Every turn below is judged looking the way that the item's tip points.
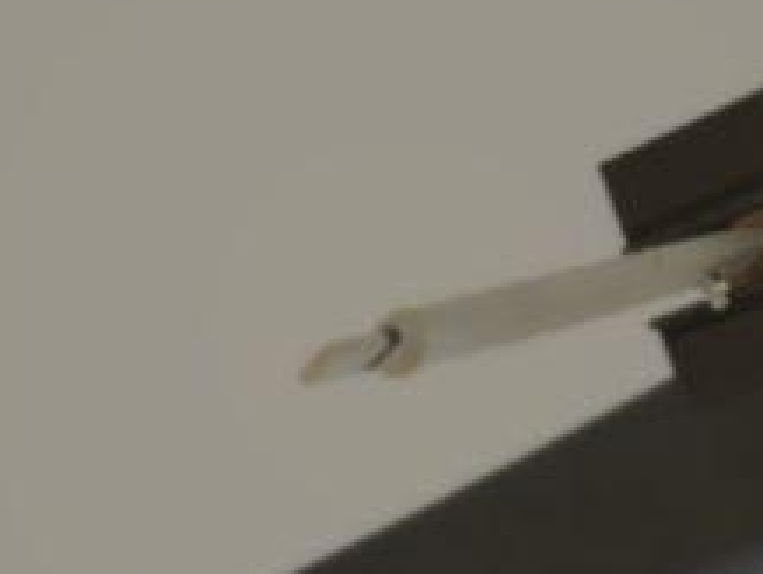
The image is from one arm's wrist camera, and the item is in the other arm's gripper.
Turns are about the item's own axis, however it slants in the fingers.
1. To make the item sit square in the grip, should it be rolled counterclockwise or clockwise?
Counterclockwise
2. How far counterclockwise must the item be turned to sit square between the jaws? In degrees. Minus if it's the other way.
19
